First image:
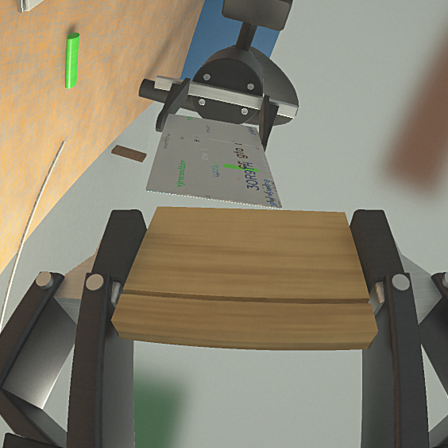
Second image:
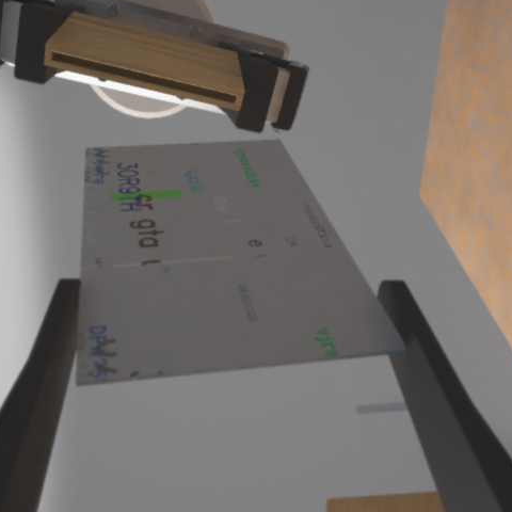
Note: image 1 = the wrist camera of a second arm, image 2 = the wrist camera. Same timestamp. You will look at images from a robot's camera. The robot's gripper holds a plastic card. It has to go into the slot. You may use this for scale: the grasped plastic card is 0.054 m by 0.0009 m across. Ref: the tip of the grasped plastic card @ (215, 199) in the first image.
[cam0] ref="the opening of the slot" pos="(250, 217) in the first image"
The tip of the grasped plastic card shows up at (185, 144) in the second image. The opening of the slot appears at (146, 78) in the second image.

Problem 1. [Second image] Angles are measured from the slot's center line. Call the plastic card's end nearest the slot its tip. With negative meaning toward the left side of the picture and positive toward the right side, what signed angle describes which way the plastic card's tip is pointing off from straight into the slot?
-8°
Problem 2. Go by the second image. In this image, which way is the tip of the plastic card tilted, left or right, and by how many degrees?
Left, 8 degrees
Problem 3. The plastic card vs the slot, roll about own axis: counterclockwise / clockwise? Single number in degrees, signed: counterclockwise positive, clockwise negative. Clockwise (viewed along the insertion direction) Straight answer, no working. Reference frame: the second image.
13
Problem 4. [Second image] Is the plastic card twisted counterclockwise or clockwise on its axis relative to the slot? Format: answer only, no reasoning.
counterclockwise
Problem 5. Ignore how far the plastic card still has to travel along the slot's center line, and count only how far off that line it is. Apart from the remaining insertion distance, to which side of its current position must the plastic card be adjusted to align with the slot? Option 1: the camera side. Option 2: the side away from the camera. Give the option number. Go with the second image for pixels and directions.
1
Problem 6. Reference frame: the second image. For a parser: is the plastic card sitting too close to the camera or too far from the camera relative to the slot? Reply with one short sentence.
It is too far from the camera.
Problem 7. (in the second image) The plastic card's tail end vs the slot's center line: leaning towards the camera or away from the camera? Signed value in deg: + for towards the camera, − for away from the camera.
0
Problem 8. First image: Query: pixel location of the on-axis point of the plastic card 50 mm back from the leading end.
(213, 145)
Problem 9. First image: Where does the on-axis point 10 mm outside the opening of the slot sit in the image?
(251, 199)
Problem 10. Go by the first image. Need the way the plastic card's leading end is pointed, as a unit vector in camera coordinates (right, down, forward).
[0.10, 0.60, -0.80]
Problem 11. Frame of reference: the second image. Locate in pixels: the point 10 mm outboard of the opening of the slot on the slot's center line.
(143, 88)
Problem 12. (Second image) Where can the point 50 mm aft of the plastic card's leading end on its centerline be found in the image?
(213, 243)
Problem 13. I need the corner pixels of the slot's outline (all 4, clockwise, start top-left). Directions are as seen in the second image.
(51, 51), (237, 96), (234, 103), (51, 59)
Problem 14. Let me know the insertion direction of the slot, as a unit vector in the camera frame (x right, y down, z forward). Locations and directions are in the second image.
[-0.02, -0.56, 0.83]
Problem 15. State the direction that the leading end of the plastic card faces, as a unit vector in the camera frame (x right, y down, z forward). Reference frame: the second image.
[-0.16, -0.58, 0.80]
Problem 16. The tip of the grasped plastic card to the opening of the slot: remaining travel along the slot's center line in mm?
22.5 mm
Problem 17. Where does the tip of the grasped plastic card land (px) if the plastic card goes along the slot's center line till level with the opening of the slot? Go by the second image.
(186, 116)
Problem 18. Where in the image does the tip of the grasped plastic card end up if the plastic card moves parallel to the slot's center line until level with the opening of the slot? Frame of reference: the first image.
(207, 236)
